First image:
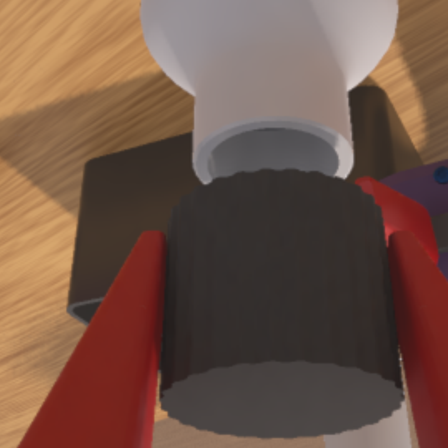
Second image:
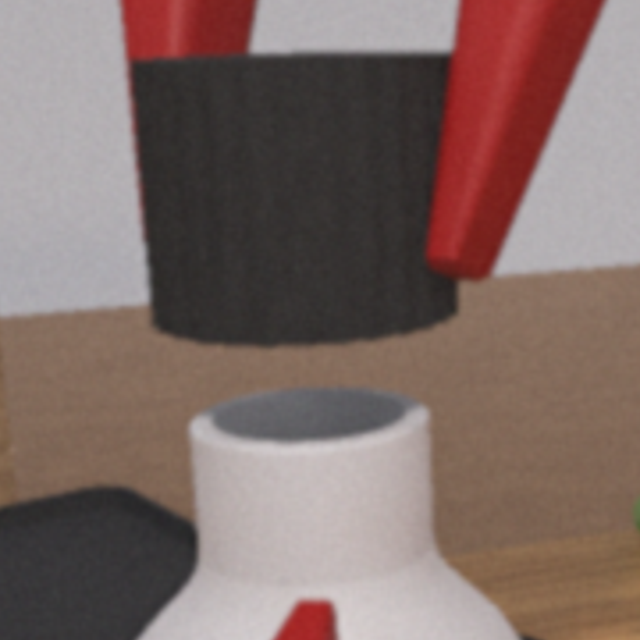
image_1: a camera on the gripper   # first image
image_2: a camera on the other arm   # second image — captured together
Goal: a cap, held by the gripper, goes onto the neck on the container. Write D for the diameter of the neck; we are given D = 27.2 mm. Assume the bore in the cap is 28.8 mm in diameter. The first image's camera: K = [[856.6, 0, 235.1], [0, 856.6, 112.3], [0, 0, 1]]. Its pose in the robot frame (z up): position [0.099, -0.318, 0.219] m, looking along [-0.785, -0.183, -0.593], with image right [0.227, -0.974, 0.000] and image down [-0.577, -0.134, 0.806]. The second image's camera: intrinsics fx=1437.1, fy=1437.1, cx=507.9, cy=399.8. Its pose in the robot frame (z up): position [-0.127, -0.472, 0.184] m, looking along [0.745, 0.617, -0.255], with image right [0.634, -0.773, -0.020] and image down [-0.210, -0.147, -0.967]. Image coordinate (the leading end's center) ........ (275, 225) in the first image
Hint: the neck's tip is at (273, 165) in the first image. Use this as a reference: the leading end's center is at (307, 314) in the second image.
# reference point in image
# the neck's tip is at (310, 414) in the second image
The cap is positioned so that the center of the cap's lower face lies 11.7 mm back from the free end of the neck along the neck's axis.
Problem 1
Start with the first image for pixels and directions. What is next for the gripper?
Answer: It's lined up and straight, so push it straight on.
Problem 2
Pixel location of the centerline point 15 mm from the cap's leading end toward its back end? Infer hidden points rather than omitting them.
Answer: (278, 313)
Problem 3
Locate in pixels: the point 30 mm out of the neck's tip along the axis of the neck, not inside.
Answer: (278, 336)
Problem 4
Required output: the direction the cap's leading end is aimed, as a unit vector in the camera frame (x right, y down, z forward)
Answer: [0.00, -0.81, 0.59]
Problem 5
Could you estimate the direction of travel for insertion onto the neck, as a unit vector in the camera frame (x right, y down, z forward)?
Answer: [0.00, -0.81, 0.59]
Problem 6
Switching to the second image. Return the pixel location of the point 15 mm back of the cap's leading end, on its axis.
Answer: (299, 181)
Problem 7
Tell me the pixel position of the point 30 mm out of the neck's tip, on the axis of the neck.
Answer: (295, 151)
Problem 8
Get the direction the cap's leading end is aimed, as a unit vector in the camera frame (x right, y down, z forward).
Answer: [0.02, 0.97, 0.26]
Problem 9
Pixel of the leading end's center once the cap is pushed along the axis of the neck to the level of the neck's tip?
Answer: (312, 413)
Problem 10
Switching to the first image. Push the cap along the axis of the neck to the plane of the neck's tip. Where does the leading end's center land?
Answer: (273, 164)
